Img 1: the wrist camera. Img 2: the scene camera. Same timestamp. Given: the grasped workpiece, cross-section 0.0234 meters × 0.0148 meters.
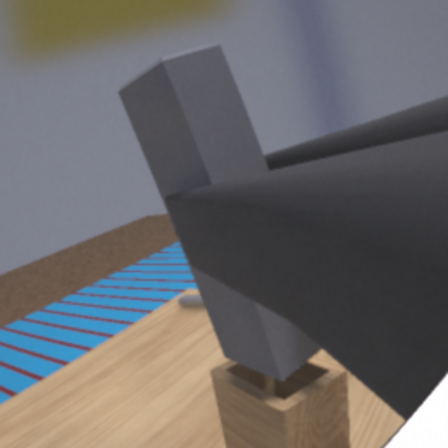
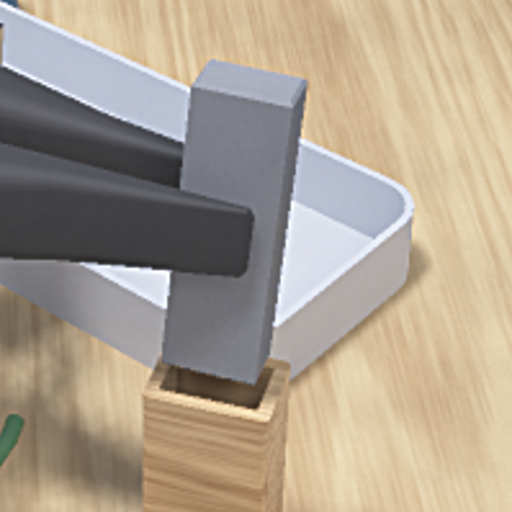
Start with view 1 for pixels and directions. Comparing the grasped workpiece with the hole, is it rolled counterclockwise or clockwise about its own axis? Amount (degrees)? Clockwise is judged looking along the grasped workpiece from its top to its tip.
0 degrees
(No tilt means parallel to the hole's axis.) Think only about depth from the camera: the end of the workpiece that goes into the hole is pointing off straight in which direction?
Away from the camera
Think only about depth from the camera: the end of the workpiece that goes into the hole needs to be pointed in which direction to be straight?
Toward the camera
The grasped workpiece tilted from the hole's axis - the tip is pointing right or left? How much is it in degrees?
8 degrees right
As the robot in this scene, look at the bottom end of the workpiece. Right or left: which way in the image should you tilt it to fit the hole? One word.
left
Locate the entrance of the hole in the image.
(275, 370)
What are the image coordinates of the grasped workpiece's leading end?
(273, 355)
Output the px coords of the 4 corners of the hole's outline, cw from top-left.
(224, 369), (268, 346), (330, 370), (284, 400)
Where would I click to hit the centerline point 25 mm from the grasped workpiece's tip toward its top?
(243, 269)
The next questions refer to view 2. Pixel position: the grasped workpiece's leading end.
(215, 360)
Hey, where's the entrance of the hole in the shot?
(217, 378)
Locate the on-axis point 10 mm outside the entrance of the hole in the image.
(218, 347)
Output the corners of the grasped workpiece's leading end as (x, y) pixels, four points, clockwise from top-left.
(180, 336), (264, 357), (251, 385), (165, 363)
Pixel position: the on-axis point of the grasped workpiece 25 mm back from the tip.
(226, 272)
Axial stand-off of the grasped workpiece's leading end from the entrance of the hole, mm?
5.1 mm
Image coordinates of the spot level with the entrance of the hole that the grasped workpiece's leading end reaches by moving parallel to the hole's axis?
(214, 376)
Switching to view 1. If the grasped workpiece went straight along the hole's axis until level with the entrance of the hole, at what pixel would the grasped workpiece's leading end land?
(275, 372)
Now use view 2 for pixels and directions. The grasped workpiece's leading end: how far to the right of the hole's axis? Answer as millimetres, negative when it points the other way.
-0.6
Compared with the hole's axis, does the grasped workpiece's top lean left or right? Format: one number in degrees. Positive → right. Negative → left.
5
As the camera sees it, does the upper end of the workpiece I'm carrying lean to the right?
Yes
